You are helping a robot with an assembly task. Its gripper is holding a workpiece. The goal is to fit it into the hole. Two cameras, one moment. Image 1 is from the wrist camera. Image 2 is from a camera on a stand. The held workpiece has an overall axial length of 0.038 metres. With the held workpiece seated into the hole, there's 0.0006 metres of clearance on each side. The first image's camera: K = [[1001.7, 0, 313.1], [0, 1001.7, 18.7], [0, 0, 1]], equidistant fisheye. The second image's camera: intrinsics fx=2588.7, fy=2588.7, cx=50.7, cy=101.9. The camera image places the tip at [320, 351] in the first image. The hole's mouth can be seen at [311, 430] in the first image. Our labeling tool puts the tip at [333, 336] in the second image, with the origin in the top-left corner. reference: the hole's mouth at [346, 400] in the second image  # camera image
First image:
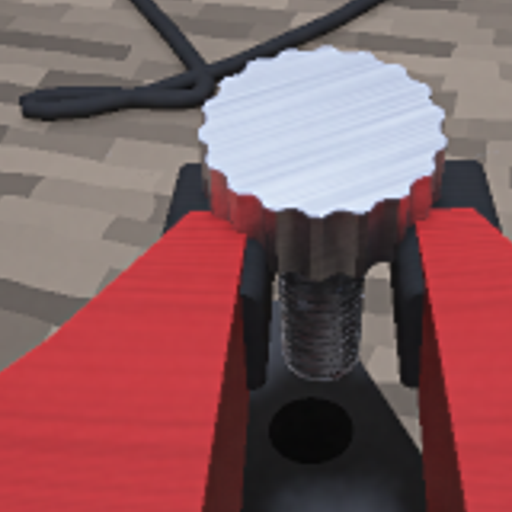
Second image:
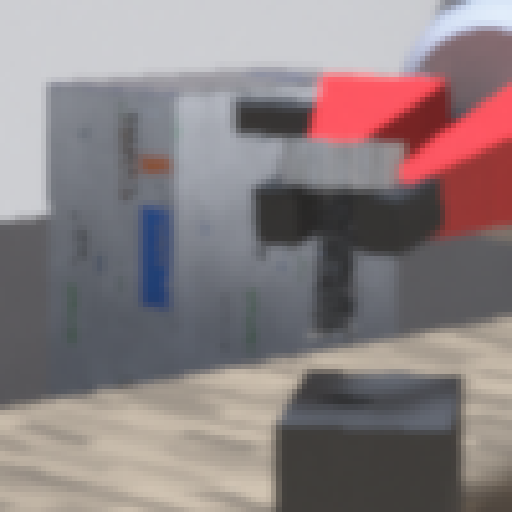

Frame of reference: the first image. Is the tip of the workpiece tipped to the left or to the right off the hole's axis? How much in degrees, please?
left, 1 degree

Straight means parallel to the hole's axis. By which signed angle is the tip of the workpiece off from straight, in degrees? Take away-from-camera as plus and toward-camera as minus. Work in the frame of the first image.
+6°

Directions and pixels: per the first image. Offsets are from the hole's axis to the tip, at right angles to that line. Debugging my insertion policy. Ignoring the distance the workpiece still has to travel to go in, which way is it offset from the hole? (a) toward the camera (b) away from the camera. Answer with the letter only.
b

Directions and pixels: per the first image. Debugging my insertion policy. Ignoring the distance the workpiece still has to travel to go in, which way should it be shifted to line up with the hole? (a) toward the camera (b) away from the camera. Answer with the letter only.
a

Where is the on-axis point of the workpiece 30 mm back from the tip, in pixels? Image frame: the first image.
[322, 184]

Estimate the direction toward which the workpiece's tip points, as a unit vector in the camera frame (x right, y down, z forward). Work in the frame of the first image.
[0.00, 0.80, 0.60]

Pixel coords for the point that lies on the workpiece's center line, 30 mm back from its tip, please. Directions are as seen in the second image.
[340, 183]

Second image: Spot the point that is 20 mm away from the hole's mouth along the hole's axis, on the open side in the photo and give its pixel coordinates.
[346, 300]

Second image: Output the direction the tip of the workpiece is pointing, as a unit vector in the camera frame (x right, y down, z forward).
[-0.05, 1.00, -0.01]

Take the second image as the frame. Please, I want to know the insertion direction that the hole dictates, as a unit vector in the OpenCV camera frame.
[0.00, 1.00, 0.09]

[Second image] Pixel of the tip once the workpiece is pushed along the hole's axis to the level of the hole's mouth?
[332, 402]

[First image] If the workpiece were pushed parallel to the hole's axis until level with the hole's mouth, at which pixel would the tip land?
[322, 413]

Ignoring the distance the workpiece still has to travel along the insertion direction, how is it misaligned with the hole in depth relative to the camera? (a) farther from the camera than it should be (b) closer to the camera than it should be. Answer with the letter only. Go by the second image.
b

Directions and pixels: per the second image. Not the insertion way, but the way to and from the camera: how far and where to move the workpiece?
1.6 mm farther from the camera

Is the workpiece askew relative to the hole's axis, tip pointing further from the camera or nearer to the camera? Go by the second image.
nearer

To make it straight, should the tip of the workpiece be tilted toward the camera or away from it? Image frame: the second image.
The tip should be tilted 6° away from the camera.
